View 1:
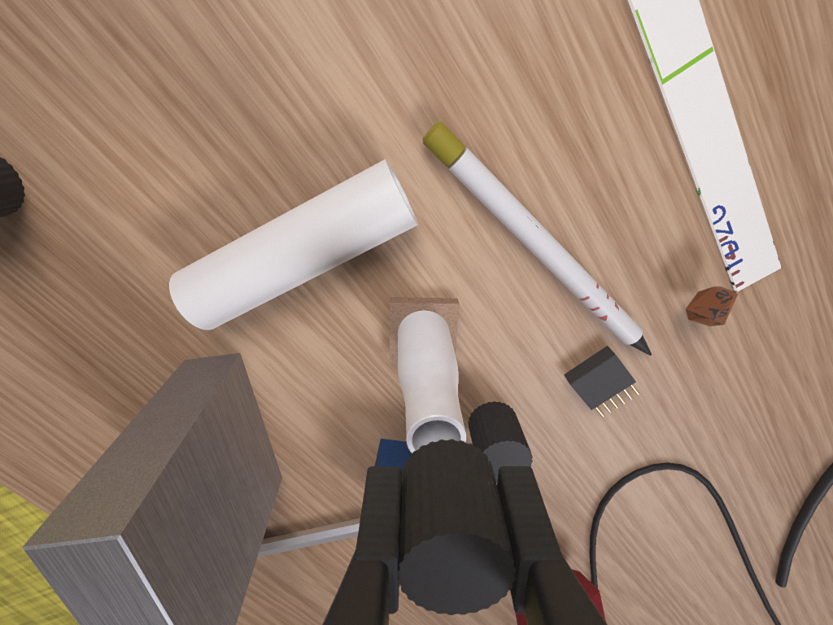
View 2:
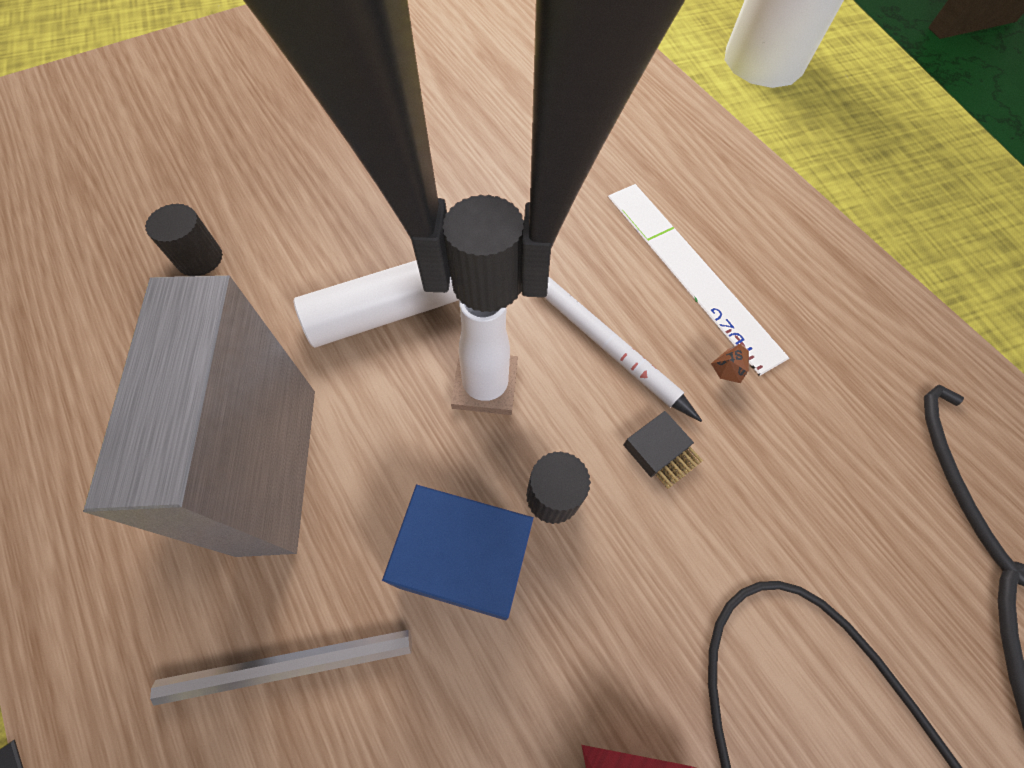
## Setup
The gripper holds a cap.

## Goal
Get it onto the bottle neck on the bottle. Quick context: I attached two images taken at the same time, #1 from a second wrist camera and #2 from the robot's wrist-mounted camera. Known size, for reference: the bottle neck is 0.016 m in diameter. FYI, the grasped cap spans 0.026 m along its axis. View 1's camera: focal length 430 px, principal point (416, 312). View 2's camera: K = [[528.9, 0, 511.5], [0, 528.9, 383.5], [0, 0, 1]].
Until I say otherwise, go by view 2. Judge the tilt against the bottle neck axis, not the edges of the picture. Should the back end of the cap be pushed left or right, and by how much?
Right, 2°
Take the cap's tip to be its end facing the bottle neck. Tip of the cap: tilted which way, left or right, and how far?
2° to the right
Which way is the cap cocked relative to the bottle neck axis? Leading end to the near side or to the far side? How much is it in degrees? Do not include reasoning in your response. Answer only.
Near side, 2°
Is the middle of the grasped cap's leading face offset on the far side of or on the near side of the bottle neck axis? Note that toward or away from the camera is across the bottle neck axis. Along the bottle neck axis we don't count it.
Near side
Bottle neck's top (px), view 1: (436, 439)
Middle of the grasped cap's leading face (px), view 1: (447, 476)
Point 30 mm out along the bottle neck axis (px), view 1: (448, 541)
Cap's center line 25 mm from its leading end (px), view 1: (456, 573)
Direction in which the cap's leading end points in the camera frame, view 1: [0.00, -0.38, 0.92]
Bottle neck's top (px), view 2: (483, 300)
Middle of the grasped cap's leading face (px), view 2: (487, 283)
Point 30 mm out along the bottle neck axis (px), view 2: (481, 241)
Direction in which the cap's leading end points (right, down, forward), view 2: [0.01, 0.46, 0.89]
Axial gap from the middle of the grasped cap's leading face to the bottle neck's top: 11.8 mm
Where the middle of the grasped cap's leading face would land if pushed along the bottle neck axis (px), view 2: (487, 303)
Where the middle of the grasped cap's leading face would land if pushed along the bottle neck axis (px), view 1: (442, 442)
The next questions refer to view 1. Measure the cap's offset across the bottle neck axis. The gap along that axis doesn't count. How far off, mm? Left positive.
-1.6 mm
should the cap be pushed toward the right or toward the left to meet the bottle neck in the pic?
toward the left
